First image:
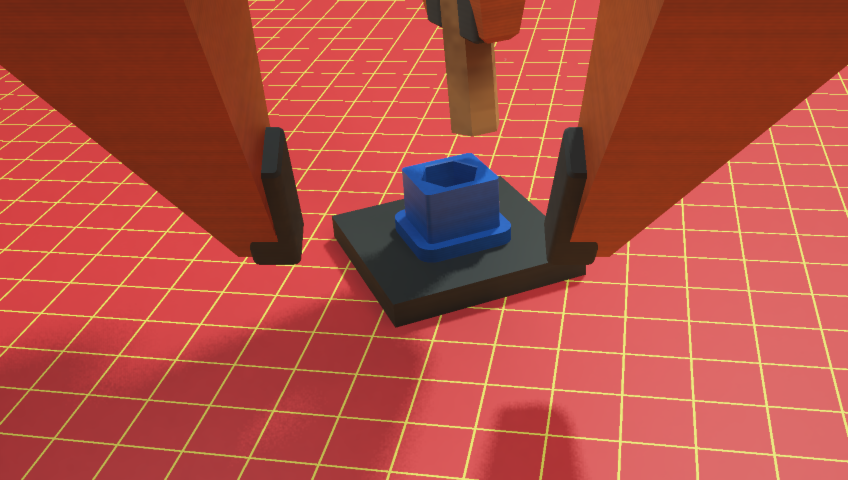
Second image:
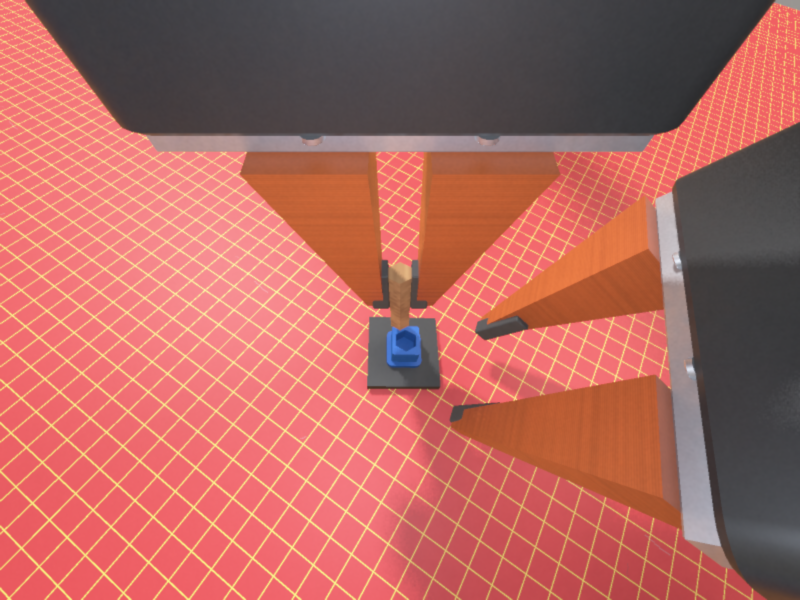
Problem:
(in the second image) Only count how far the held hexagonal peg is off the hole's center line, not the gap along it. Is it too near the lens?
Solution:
No
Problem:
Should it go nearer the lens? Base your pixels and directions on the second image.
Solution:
Yes
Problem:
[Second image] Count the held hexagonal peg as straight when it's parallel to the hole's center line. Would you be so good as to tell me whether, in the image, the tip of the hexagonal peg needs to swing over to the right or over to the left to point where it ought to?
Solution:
It needs to swing 5° over to the left.
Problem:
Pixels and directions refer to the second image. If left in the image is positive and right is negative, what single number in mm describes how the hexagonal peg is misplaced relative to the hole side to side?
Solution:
+5 mm
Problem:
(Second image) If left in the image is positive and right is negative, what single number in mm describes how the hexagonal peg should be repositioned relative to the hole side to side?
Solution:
-5 mm
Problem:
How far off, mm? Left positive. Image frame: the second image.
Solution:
5 mm
